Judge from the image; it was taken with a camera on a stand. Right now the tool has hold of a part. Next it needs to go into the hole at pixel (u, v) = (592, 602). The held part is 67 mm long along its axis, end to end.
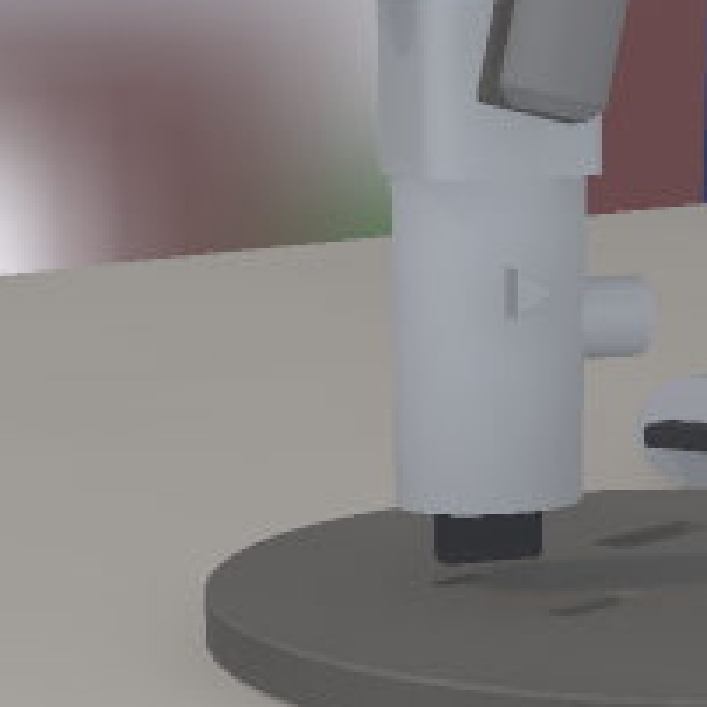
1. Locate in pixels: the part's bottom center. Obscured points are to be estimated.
(488, 558)

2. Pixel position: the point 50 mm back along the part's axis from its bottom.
(489, 1)

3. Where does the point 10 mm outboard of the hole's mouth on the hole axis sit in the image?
(594, 495)

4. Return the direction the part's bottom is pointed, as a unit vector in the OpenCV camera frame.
[0.01, 0.93, 0.37]

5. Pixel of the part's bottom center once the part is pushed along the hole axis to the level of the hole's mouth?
(488, 580)

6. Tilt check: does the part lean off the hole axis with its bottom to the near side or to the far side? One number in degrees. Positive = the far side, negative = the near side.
0

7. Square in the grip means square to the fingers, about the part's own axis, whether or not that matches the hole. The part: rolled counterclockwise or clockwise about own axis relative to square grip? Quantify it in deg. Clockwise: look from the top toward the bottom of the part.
Clockwise, 1 degree

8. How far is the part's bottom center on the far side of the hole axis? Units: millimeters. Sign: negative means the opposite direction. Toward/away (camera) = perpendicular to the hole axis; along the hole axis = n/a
9.8

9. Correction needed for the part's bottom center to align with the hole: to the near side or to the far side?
Near side

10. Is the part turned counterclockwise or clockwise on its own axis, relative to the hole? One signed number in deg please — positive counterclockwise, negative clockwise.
-25

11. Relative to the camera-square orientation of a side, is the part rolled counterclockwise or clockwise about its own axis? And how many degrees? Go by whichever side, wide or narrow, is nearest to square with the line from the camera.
Counterclockwise, 23 degrees

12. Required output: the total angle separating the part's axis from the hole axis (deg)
0 degrees
